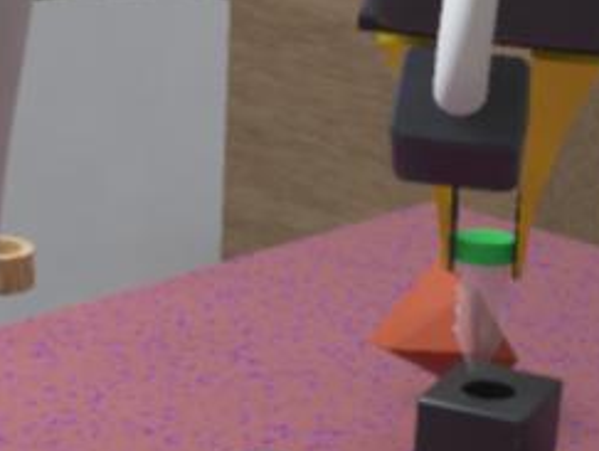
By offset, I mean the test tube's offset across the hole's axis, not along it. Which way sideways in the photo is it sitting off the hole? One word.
left

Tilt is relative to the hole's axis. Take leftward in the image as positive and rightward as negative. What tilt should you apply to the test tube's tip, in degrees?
2°

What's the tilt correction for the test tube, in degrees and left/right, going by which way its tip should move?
2° left

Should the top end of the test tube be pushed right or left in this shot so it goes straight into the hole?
Right.
